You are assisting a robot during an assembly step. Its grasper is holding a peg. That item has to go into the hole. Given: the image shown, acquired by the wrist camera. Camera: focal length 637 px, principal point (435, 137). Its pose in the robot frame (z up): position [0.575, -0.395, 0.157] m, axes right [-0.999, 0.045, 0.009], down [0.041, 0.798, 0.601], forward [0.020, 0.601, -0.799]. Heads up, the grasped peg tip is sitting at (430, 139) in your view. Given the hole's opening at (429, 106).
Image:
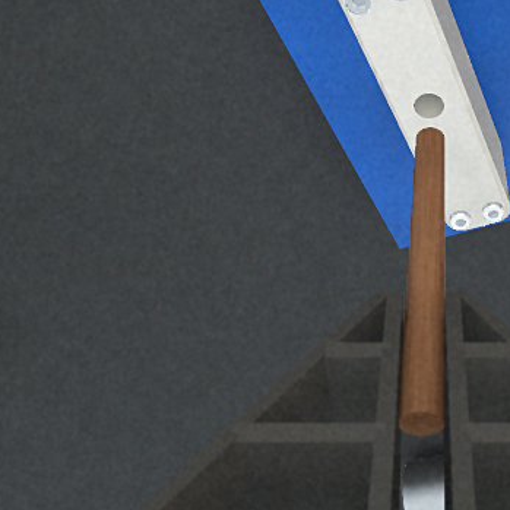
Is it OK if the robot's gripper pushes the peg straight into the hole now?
Yes. It's lined up and straight, so slide it straight in.
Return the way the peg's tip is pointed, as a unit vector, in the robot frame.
[-0.02, 0.00, -1.00]
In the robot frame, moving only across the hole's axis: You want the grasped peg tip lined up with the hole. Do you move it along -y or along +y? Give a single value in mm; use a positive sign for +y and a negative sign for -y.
0.1
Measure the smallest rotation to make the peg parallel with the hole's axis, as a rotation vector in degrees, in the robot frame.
[0, -1, 0]
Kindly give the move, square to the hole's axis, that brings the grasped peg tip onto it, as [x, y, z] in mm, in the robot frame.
[0.3, 0.1, 0.0]
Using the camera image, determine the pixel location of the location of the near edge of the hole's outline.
(428, 93)
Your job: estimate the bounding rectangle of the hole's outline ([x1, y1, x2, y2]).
[413, 93, 444, 118]
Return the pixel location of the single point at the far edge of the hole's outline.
(429, 118)
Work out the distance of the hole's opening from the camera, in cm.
13.8 cm
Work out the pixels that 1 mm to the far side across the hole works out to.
3.8
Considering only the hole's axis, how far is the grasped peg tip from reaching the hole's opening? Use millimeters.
11.9 mm
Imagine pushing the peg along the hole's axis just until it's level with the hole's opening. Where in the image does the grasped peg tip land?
(430, 105)
